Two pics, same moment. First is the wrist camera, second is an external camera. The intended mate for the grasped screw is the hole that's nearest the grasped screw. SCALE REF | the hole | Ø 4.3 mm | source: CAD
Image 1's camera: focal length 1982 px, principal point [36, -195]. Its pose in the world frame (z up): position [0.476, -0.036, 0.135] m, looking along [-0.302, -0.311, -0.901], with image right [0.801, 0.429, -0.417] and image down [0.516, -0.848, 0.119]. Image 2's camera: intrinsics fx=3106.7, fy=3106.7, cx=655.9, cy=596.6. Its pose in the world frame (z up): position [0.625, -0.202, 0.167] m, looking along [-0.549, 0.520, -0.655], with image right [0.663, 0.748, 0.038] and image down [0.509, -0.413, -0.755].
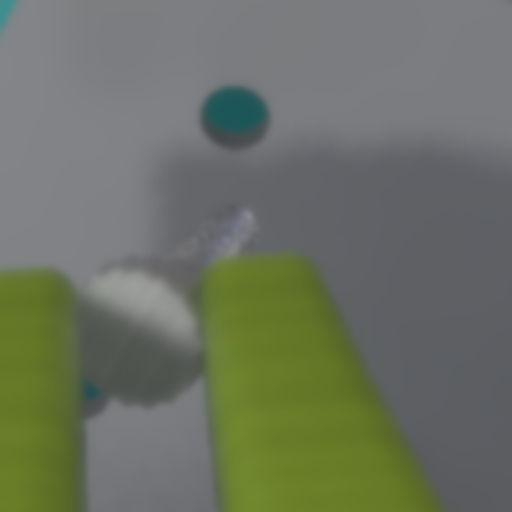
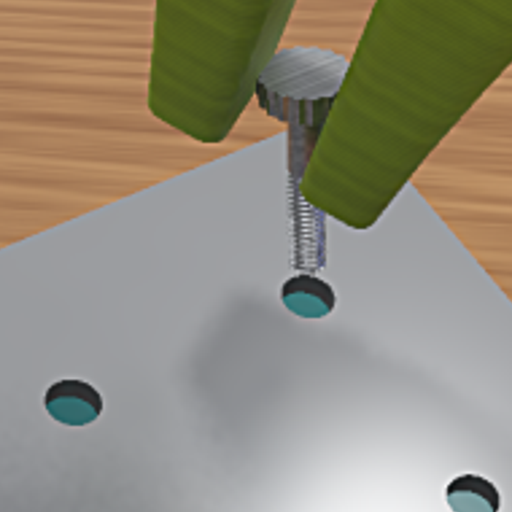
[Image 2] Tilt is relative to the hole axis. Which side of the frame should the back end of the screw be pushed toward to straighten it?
Right
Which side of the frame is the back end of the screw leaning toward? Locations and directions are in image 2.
Left
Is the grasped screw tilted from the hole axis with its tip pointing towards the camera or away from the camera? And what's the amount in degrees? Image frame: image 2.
Towards, 13 degrees
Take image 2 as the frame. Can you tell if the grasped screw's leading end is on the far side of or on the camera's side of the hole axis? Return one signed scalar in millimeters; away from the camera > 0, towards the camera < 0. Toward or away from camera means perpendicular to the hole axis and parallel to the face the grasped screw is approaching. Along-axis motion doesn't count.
-3
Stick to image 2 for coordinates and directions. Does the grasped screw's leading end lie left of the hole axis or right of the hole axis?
Left
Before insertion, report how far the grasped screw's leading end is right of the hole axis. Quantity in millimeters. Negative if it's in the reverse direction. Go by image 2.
-1
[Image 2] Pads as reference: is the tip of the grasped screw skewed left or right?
Right
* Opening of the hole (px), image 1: [235, 117]
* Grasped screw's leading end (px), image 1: [233, 228]
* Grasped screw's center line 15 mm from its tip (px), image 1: [147, 323]
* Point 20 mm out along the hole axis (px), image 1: [224, 287]
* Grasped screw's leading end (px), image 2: [307, 263]
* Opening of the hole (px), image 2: [308, 296]
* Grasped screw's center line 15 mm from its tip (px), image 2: [306, 97]
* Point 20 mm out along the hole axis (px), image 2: [354, 130]
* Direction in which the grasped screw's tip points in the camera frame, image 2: [-0.07, 0.74, 0.67]
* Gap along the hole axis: 8 mm
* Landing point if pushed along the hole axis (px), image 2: [290, 324]
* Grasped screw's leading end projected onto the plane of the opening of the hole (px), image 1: [237, 167]
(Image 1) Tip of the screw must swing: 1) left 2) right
1
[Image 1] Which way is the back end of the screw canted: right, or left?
It's canted left.
